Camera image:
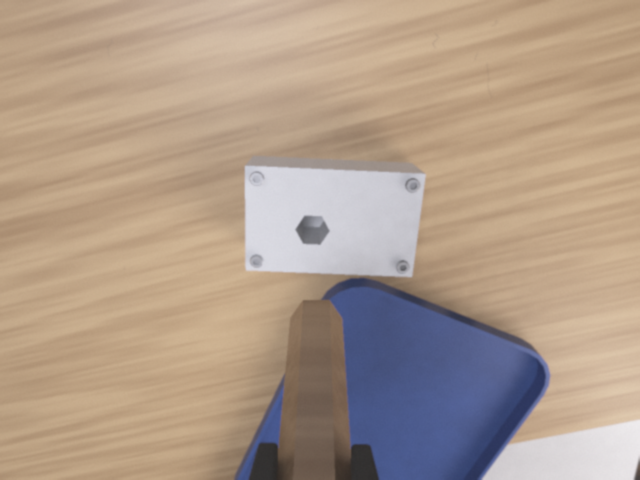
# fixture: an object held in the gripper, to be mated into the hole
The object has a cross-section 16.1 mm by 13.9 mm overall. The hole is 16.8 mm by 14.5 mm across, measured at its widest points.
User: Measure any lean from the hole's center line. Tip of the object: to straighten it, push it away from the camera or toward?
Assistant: Away
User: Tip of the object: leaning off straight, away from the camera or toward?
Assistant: Toward
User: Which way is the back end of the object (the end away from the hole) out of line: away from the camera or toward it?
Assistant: Away from the camera
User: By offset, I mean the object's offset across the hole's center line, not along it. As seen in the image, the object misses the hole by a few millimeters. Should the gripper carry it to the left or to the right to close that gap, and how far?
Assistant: To the left, 1 mm
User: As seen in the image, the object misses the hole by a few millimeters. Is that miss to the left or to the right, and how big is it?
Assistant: To the right, 1 mm
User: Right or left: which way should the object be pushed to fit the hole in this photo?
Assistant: It should be pushed to the left.
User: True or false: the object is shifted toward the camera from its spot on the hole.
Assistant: False
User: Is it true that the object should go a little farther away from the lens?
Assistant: No
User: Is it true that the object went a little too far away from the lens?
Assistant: Yes
